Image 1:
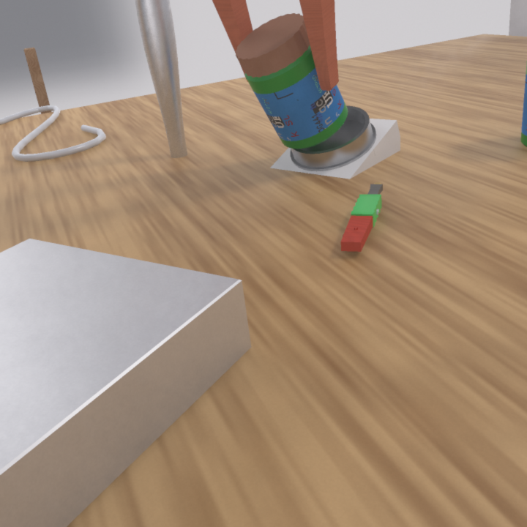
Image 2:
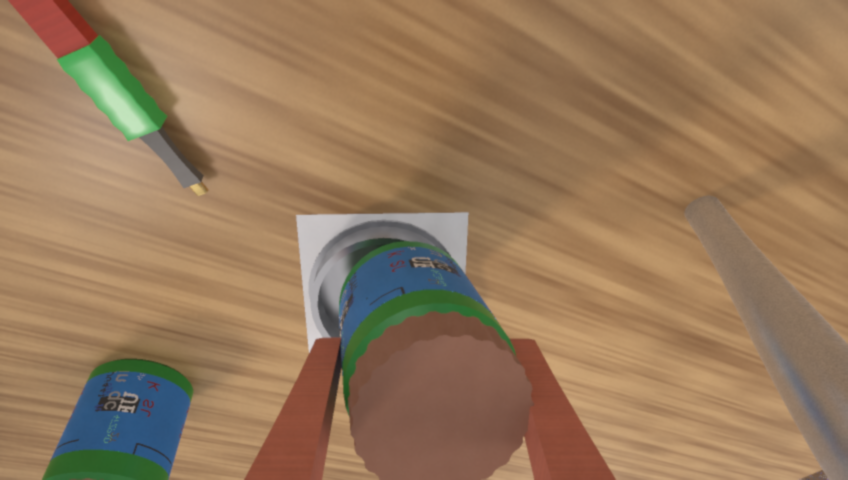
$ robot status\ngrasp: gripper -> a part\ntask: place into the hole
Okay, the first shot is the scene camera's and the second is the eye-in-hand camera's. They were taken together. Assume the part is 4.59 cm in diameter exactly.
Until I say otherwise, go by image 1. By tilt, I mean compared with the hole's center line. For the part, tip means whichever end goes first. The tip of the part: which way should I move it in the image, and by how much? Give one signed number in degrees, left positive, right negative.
8°
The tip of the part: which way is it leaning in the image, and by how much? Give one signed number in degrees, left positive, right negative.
-8°
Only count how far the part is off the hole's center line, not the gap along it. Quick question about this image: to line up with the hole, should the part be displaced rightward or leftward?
It should be displaced rightward.
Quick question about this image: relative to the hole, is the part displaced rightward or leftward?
It's displaced leftward.
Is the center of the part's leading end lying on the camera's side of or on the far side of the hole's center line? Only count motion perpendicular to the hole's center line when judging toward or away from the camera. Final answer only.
far side
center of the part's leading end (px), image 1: (315,126)
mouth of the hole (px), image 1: (328,129)
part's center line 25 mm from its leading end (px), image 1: (298,94)
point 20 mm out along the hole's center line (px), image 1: (319,101)
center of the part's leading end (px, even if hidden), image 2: (404,301)
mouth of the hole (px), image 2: (384,305)
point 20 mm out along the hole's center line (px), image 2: (384,337)
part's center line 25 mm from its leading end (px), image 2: (416,335)
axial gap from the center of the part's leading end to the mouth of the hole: 3.2 mm
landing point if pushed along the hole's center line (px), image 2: (404,296)
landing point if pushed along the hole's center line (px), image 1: (316,131)
